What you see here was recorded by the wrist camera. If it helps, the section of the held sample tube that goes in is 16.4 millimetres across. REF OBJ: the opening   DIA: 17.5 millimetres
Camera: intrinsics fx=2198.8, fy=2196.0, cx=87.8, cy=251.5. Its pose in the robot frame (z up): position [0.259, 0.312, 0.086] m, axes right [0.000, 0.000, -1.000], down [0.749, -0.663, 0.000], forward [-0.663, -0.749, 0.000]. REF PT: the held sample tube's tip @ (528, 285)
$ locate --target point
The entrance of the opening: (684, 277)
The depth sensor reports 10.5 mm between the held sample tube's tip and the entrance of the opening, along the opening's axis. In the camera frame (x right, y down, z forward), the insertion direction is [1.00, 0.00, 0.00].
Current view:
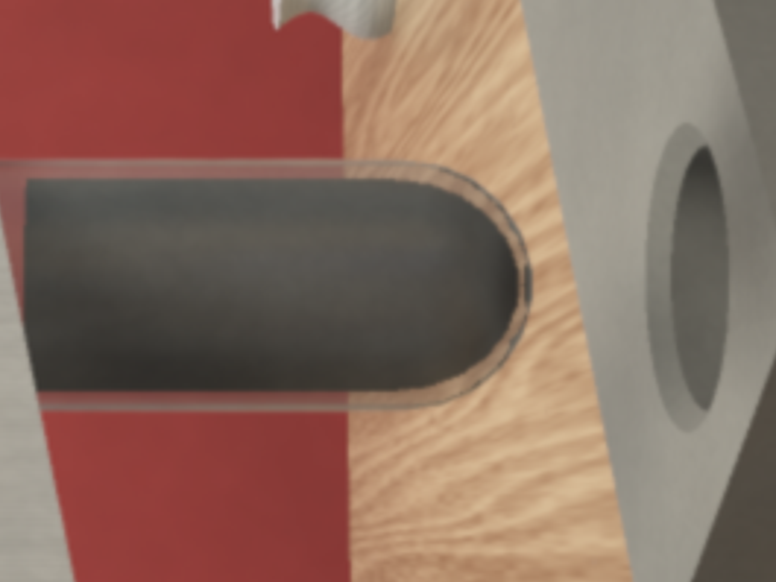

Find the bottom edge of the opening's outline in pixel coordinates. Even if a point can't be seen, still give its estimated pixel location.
(684, 410)
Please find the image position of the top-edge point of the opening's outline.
(683, 145)
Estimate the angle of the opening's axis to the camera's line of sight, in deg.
75 deg
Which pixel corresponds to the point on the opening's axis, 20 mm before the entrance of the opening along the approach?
(380, 277)
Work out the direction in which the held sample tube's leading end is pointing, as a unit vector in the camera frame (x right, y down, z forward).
[1.00, 0.00, 0.00]
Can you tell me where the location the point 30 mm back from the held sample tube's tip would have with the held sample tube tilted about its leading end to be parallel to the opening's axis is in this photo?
(69, 285)
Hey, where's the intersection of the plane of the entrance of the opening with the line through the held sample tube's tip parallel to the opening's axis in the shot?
(688, 285)
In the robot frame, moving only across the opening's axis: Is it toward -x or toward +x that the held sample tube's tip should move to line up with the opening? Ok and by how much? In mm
-x, 1 mm
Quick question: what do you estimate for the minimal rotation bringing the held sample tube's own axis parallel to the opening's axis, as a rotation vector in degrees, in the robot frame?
[0, 0, 0]
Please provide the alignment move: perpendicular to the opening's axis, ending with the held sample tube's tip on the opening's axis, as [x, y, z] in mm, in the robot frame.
[-1.0, -0.5, 0.0]
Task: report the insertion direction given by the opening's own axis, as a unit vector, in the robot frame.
[0.00, 0.00, -1.00]
